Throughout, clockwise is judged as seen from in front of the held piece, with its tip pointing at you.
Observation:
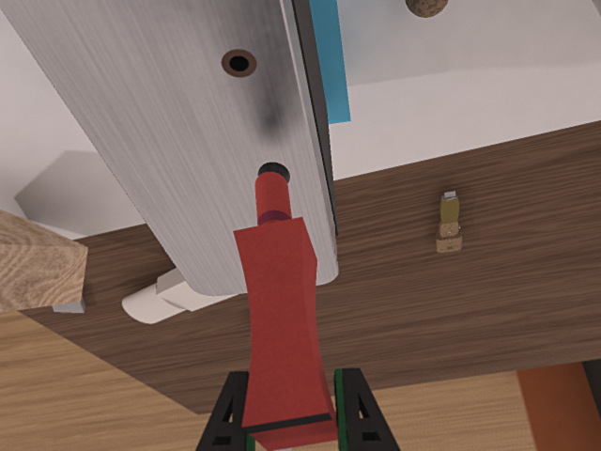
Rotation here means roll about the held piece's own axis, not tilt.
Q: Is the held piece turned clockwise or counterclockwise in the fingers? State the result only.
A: Clockwise

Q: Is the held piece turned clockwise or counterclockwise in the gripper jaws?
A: Clockwise

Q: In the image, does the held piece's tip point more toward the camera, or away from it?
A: Away
